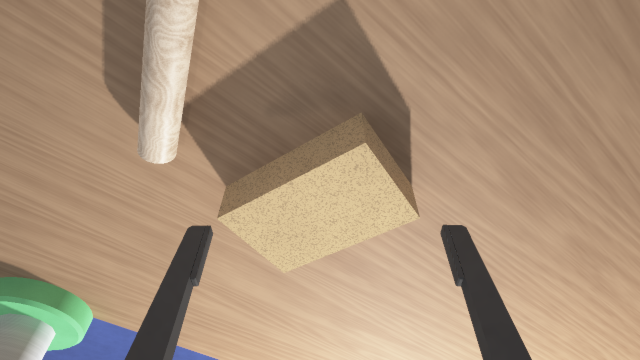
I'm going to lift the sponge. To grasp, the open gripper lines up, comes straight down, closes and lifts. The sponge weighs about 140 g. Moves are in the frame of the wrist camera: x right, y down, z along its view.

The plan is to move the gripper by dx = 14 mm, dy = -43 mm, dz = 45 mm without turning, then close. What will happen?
It slips out as the fingers close.

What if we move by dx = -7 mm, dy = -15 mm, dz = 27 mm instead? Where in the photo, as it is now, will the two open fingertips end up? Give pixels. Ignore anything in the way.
(213, 189) and (406, 188)

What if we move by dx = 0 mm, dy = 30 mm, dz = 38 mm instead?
(234, 279) and (416, 279)

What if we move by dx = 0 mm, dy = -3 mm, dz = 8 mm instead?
(217, 219) and (435, 218)

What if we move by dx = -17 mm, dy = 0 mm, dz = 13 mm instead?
(180, 225) and (390, 224)

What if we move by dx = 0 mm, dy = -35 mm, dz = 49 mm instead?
(238, 150) and (411, 149)

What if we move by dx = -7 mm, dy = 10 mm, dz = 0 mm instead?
(195, 255) and (424, 255)

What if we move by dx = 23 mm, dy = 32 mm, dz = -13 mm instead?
(265, 322) and (517, 323)
